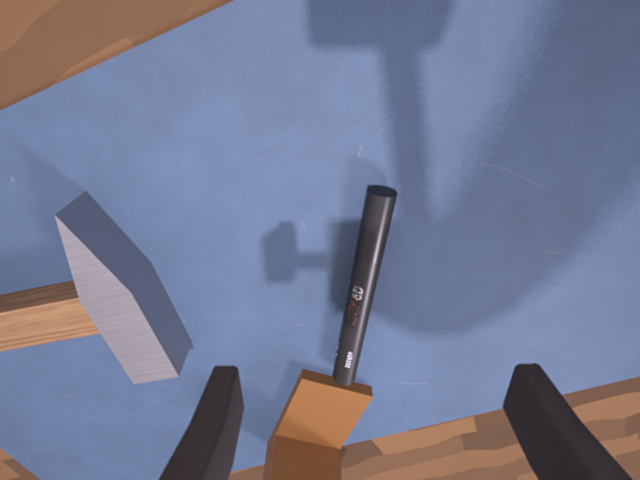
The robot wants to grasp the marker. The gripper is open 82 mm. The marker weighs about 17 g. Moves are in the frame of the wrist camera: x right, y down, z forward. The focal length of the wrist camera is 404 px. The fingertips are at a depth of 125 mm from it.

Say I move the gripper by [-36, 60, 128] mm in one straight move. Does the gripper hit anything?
No.

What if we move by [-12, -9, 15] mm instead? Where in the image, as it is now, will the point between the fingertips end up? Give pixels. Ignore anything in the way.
[334, 345]

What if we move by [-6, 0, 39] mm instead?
[347, 352]

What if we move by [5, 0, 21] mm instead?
[380, 366]

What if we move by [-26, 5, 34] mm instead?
[295, 368]
